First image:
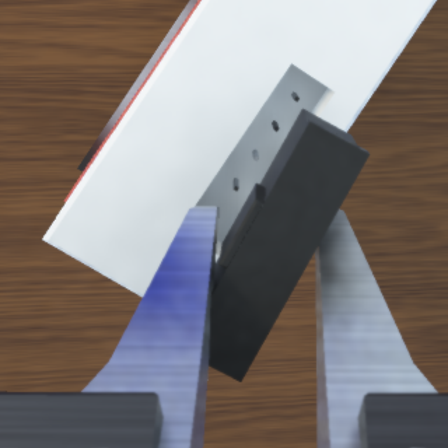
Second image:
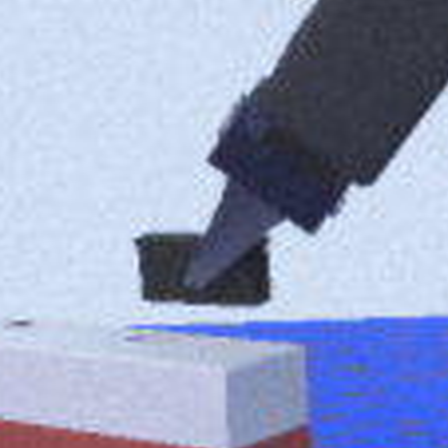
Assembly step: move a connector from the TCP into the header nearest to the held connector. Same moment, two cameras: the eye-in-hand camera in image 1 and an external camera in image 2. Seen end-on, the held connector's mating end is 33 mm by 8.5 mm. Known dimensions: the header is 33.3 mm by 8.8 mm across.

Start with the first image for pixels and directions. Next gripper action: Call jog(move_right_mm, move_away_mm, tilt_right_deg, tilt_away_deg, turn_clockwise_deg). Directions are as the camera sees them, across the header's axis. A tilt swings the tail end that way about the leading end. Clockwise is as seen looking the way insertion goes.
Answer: jog(-1.0, -6.1, 3, 3, 5)
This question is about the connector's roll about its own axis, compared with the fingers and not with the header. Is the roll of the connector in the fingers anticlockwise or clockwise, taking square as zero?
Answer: Clockwise
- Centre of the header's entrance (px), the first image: (256, 161)
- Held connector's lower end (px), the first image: (273, 215)
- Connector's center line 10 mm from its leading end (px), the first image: (274, 237)
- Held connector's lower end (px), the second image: (206, 301)
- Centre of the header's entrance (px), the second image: (183, 341)
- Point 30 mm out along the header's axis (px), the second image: (179, 221)
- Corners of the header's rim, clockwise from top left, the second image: (120, 339), (143, 333), (248, 344), (226, 350)
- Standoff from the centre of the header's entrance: 9.6 mm
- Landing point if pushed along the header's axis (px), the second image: (207, 339)
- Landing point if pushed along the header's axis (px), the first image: (269, 195)
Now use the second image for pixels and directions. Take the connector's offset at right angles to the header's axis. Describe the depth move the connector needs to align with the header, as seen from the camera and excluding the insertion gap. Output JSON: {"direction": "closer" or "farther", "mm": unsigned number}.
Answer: {"direction": "closer", "mm": 1.6}
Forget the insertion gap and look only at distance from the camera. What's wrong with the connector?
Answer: Too far from the camera.
